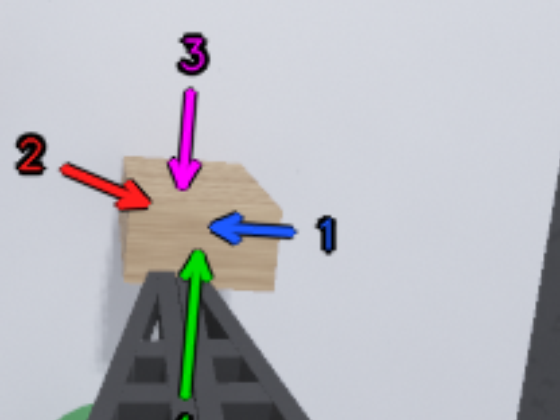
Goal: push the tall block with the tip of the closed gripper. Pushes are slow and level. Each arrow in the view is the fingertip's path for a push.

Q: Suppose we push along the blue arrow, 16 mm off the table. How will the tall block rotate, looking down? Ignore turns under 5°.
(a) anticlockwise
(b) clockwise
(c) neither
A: b
